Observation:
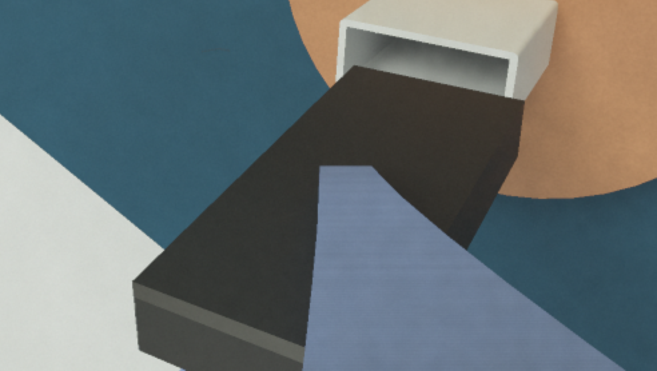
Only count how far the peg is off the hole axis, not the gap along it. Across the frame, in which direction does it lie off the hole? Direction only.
right
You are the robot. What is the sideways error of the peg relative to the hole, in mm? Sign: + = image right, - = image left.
+7.6 mm
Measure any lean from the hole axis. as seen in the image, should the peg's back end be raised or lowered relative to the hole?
it should be raised.
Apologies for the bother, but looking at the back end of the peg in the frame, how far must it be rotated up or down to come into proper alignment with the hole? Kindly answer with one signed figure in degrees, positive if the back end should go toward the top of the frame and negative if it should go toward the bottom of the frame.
+4°
